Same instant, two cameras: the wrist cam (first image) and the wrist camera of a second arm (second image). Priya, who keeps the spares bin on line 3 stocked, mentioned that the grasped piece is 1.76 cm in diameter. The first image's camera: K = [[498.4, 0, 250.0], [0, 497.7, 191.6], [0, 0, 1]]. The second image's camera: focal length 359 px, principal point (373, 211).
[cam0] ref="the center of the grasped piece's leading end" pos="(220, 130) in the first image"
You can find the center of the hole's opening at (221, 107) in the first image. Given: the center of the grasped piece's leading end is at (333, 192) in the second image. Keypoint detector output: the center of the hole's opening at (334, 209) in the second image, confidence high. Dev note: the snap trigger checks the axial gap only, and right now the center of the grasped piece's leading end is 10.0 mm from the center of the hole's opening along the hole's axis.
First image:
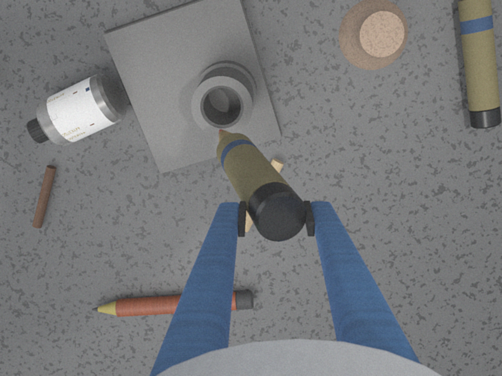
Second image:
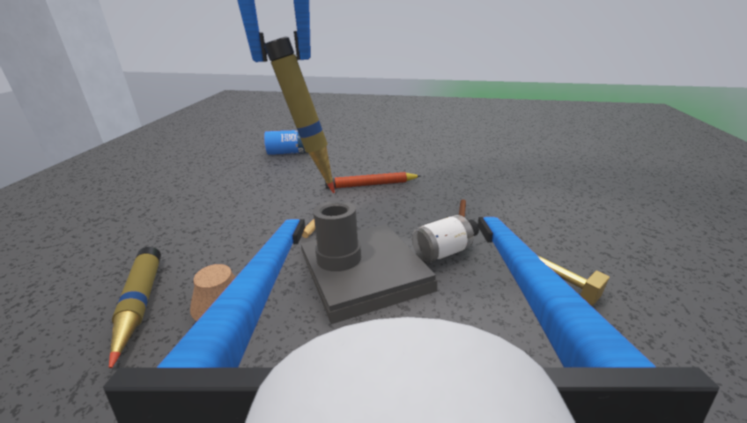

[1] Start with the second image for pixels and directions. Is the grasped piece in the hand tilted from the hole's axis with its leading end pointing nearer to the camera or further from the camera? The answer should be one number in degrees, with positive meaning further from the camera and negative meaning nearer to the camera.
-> 0
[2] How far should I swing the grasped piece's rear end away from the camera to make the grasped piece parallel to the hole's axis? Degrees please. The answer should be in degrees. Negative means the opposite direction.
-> 0
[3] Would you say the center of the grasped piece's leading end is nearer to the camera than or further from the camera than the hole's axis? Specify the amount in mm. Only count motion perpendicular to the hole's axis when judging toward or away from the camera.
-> Further, 10 mm
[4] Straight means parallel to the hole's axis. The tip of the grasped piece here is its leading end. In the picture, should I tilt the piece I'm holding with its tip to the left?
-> Yes
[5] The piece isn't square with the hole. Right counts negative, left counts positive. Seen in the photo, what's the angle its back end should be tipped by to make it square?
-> -14°
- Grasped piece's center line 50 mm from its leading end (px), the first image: (240, 158)
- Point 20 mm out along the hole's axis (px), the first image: (219, 116)
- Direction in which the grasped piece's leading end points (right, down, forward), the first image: [-0.23, -0.36, 0.91]
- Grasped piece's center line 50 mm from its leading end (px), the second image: (311, 133)
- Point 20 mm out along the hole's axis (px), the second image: (332, 185)
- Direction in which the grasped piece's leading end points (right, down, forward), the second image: [0.28, 0.85, 0.45]
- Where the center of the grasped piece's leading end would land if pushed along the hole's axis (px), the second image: (334, 204)
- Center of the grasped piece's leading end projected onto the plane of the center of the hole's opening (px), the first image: (221, 125)
